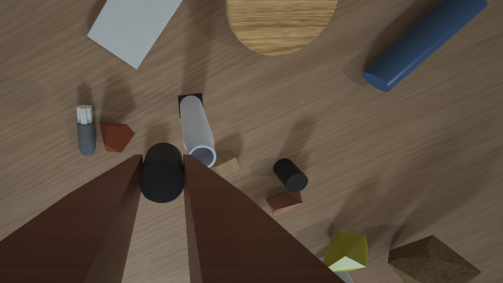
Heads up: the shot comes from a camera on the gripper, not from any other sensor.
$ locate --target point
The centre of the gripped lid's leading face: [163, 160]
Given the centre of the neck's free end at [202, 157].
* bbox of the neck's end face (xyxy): [187, 145, 216, 169]
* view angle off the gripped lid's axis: 21 degrees
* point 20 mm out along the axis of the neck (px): [206, 178]
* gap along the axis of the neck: 2 mm
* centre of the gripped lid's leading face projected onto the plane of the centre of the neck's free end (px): [163, 158]
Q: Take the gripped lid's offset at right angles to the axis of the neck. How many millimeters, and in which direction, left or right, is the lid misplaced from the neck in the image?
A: 23 mm, left
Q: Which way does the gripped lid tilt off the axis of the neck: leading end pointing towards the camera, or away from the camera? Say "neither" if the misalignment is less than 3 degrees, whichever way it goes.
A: away
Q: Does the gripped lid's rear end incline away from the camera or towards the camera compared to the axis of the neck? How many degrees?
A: 11 degrees towards
